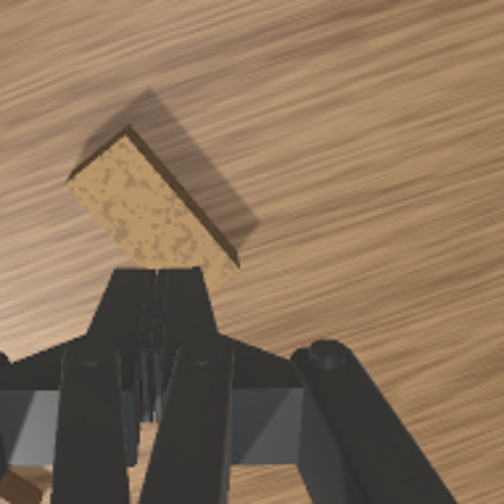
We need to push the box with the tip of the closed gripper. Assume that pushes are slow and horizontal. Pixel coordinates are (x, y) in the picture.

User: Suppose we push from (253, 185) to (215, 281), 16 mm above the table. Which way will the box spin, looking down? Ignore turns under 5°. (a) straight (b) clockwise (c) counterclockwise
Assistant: b
